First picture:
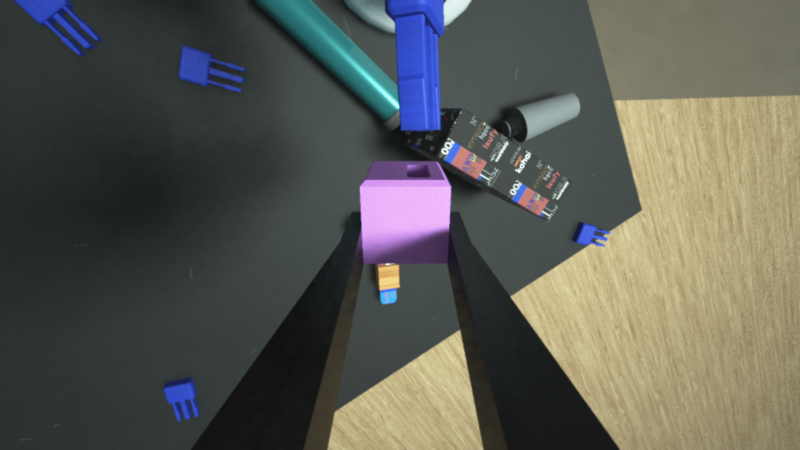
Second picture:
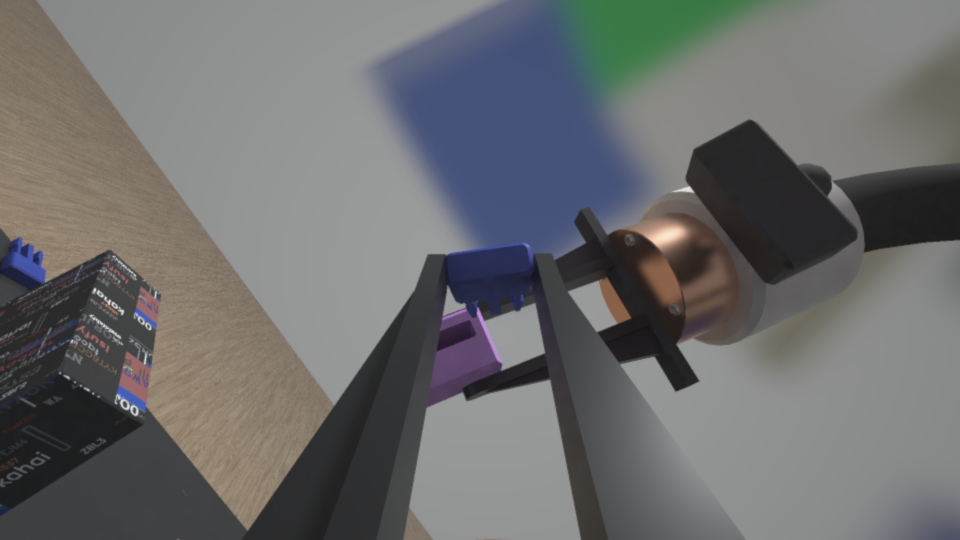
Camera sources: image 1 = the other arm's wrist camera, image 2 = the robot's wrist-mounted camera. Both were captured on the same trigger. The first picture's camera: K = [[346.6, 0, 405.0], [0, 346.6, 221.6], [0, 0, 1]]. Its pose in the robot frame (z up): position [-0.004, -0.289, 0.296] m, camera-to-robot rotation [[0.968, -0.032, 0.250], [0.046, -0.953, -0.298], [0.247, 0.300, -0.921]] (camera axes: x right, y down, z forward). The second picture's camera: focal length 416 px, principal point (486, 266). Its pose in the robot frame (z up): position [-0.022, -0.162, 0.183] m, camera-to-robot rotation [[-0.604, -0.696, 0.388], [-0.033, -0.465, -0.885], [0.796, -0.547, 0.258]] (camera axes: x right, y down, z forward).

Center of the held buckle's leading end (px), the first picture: (422, 130)
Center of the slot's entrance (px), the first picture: (418, 170)
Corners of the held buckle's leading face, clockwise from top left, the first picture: (400, 130), (427, 128), (440, 129), (417, 131)
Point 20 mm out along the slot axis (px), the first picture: (418, 99)
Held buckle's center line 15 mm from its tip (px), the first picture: (419, 62)
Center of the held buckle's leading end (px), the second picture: (494, 305)
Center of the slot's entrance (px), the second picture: (449, 336)
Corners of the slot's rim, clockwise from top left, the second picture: (421, 338), (470, 319), (477, 335), (427, 355)
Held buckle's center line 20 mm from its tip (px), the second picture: (492, 287)
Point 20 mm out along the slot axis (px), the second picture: (445, 318)
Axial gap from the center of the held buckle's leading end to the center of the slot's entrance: 13.2 mm
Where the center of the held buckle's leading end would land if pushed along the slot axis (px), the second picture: (493, 318)
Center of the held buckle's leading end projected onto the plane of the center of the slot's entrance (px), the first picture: (421, 184)

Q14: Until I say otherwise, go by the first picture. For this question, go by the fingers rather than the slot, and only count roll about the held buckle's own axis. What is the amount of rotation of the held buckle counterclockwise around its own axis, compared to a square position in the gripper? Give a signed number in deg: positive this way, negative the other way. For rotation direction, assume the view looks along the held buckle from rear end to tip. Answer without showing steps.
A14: 7

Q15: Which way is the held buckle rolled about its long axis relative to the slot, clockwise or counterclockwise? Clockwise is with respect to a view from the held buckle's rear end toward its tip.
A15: Clockwise

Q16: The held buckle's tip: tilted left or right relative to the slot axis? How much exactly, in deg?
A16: 3° right

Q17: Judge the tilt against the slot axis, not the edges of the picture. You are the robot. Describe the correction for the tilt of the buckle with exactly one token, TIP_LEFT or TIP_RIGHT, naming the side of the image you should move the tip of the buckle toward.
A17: TIP_LEFT

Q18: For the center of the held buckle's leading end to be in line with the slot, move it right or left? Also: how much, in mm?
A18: 1.0 mm left

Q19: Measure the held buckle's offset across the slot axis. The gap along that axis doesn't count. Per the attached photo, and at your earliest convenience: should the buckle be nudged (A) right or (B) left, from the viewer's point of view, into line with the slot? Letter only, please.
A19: B

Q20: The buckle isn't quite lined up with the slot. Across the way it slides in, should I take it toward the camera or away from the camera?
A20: away

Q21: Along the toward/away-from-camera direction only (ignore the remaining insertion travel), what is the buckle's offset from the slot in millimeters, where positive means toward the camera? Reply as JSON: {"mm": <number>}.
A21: {"mm": 17.2}

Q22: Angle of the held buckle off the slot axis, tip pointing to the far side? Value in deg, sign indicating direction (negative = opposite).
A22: -6

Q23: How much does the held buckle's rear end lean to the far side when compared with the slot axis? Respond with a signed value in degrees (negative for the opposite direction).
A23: 6
